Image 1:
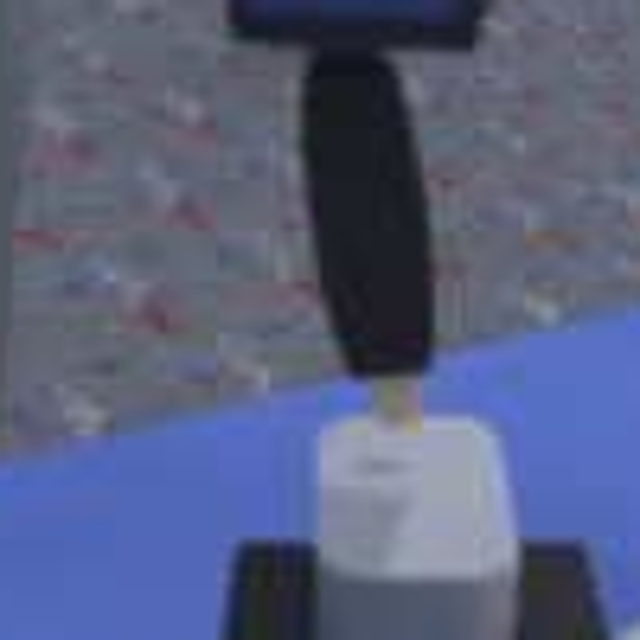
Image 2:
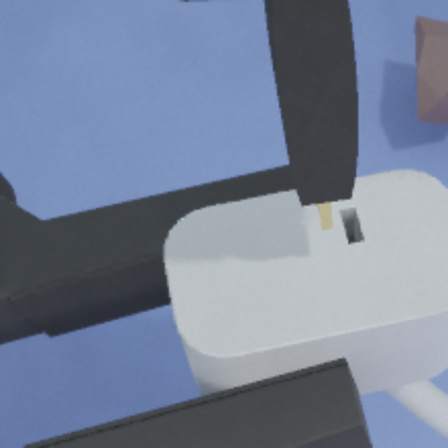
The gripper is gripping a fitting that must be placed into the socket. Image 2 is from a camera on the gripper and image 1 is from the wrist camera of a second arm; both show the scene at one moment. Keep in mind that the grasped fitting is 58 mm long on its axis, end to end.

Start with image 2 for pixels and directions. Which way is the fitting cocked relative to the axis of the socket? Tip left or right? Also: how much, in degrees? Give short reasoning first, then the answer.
Tip at (324, 216)
20 mm back along its center line: (310, 55)
If it were straight, that would be at (321, 83)
The difference has a component of 11.6 px left
At about 12.49 px/mm, that's 11.6 / 12.49 = 0.9 mm
Its back end leans asin(0.9 / 20) = 3° that way, so its tip points right
Answer: 3° right
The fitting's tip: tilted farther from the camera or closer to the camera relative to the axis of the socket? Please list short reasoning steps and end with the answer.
Tip at (324, 216)
20 mm back along its center line: (310, 55)
If it were straight, that would be at (321, 83)
The difference has a component of 29.7 px farther from the camera
At about 9.87 px/mm, that's 29.7 / 9.87 = 3.0 mm
Its back end leans asin(3.0 / 20) = 9° that way, so its tip points closer to the camera
Answer: closer
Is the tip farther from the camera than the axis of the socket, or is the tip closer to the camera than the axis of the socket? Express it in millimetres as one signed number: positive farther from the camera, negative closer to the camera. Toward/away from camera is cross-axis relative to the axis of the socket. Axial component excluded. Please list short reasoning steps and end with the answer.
Image 2: tip at (324, 216), socket at (351, 225)
Image 1: tip at (401, 424), socket at (378, 467)
Let g be the gap along the axis, d the offset away from image 2's camera, and s the offset to the right in image 2
s ≈ -2.7 mm
In image 2 it looks 0.8 mm out along the axis: 0.52 g + 0.86 d + 0.02 s = 0.8
In image 1 it looks 3.9 mm out along the axis: 0.88 g + 0.09 d + 0.46 s = 3.9
Solving: g = 6.1 mm, d = -2.7 mm
Answer: -2.7
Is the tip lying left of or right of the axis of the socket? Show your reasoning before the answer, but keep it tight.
Tip at (324, 216), socket at (351, 225)
Gap along the axis ≈ 6.1 mm
Pushed straight in, it lands at (325, 247)
Its miss has a component of 26.4 px left
Scale that way ≈ 9.67 px/mm
Offset = 26.4 / 9.67 = 2.7 mm
Answer: left
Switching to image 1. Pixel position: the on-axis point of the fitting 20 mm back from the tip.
(369, 213)
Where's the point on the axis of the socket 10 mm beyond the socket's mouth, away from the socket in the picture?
(379, 369)
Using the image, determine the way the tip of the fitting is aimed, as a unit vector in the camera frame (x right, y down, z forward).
[0.16, 0.82, 0.54]
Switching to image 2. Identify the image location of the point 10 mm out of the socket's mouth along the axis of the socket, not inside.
(353, 170)
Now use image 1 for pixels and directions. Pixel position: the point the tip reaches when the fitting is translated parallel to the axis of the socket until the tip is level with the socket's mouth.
(400, 484)
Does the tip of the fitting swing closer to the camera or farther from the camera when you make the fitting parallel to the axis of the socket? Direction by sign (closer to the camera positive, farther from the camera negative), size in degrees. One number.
1
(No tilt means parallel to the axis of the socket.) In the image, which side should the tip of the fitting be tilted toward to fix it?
Left
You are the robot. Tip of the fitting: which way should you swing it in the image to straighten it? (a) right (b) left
b
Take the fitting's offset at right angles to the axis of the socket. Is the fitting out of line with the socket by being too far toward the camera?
Yes
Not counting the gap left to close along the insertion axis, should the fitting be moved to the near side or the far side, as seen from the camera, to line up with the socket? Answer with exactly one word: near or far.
far
